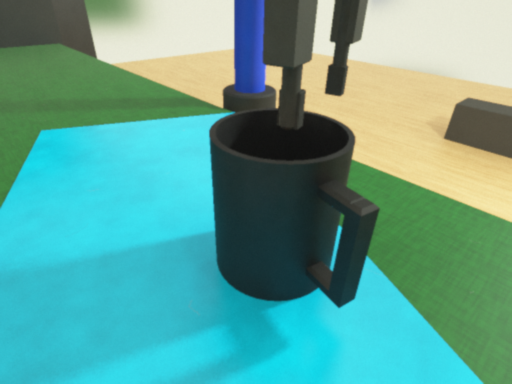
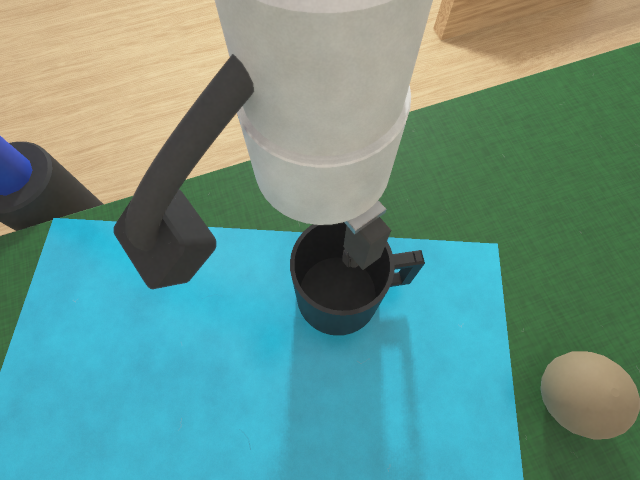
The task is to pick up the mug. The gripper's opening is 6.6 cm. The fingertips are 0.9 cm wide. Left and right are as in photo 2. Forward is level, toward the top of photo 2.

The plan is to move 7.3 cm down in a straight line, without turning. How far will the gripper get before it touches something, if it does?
All the way
